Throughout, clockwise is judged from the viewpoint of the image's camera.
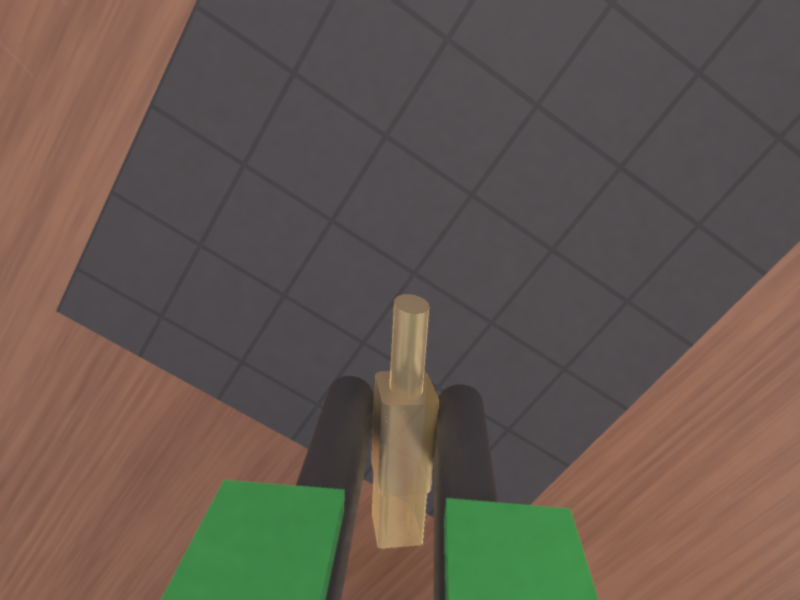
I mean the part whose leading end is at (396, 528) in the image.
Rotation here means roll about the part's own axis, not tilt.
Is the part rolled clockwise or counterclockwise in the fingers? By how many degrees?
counterclockwise, 12.8°
